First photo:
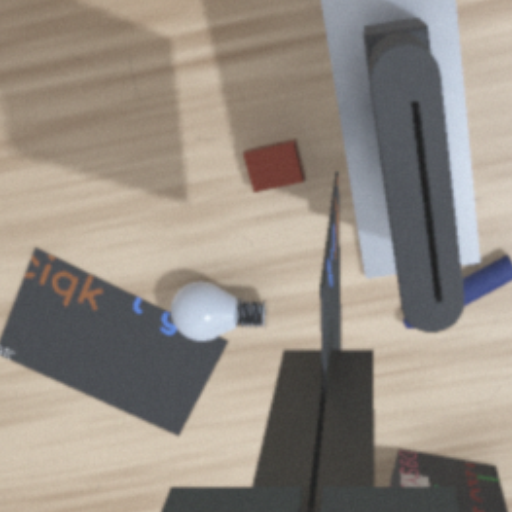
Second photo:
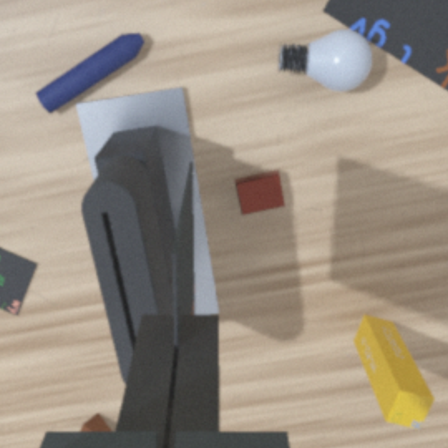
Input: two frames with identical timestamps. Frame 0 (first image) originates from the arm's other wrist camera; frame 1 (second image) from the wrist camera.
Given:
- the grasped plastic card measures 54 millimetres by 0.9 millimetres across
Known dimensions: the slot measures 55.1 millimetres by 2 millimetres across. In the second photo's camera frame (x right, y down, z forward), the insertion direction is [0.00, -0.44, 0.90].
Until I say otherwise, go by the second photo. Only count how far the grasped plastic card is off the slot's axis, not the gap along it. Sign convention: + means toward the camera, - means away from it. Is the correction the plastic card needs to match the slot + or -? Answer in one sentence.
The correction is -.
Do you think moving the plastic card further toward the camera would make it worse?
Yes
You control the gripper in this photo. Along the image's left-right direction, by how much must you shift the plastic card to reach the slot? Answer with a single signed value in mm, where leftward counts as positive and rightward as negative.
+19.4 mm
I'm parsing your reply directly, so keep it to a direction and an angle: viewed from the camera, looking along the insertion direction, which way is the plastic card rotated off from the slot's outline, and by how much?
clockwise 9°
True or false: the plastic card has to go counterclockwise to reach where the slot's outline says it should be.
True.
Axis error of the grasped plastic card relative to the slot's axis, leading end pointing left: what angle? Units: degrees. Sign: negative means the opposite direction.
0
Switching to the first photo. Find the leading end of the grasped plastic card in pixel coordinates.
[338, 268]
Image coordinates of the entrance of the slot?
[427, 207]
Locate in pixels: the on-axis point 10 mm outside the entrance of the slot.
[429, 217]
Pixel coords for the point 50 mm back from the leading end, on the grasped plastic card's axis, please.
[332, 344]
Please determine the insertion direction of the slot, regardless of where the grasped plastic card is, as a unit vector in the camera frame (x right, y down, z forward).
[0.00, -0.44, 0.90]
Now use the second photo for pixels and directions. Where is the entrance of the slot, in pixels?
[122, 291]
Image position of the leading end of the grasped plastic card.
[192, 245]
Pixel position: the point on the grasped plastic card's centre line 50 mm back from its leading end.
[185, 306]
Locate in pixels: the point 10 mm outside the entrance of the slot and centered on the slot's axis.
[118, 303]
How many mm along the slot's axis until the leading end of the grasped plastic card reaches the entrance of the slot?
1.3 mm
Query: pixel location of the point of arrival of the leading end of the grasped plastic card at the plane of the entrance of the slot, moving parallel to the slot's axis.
[192, 243]
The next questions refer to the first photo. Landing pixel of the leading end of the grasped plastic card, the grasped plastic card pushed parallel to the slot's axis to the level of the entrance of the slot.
[339, 267]
